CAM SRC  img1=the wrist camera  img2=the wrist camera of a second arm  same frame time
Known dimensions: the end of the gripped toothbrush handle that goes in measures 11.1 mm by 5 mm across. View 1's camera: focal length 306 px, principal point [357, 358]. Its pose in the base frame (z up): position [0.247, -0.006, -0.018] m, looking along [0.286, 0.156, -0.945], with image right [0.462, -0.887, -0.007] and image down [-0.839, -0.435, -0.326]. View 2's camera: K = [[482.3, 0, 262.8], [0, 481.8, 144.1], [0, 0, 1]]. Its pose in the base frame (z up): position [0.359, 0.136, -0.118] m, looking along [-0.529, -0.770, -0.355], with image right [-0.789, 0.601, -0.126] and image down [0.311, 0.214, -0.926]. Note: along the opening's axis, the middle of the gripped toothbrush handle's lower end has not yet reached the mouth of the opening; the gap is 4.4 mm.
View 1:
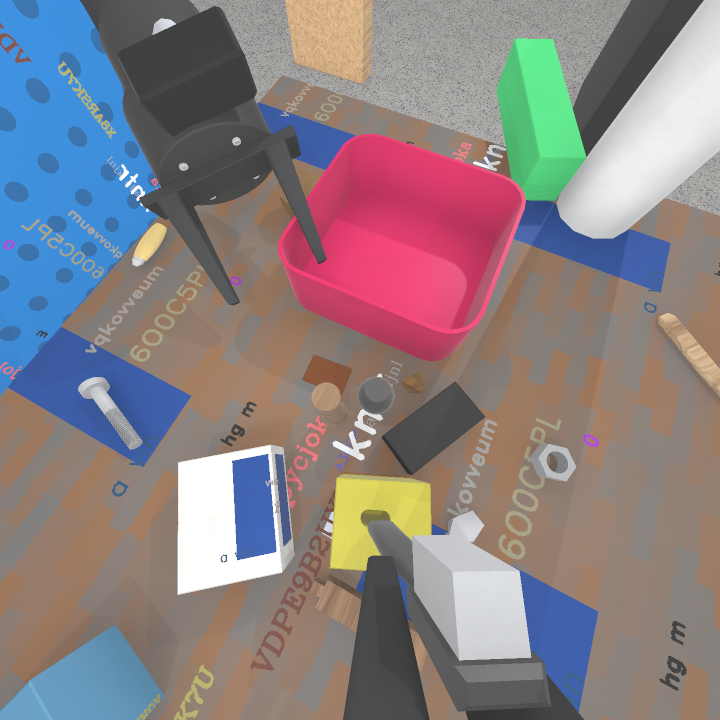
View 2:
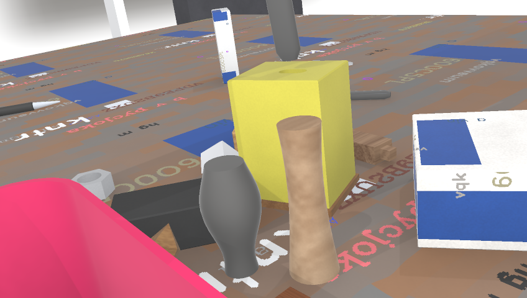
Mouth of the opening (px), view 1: [375, 518]
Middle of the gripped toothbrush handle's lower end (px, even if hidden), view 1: [379, 525]
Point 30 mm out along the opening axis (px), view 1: [379, 533]
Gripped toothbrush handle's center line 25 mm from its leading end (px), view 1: [390, 540]
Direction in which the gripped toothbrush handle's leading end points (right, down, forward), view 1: [-0.08, 0.32, 0.94]
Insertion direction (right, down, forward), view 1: [0.01, 0.33, 0.95]
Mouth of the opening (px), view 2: [292, 71]
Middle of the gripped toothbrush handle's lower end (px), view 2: [290, 60]
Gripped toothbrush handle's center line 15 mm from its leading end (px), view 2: [283, 24]
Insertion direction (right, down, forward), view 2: [0.13, 0.93, 0.36]
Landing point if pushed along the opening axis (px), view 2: [291, 70]
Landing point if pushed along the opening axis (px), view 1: [379, 523]

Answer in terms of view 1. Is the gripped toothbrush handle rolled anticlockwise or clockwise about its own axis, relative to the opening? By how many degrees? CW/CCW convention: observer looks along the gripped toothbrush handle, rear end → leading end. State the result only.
2.7 degrees anticlockwise

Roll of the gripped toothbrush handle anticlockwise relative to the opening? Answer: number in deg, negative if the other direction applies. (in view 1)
2.7

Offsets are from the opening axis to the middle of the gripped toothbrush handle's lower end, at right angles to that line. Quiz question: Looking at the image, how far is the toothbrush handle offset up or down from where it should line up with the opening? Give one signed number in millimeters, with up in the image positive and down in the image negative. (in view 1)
-1.9 mm

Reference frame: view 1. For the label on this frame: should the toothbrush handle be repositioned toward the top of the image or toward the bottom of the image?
Top

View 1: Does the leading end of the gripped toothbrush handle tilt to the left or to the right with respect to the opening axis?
Left

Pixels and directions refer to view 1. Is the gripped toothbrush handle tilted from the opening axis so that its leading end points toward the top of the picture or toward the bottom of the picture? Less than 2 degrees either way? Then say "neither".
neither

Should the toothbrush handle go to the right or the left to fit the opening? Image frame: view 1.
It should go to the left.

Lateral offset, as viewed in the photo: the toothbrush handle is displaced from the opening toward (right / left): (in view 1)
Right
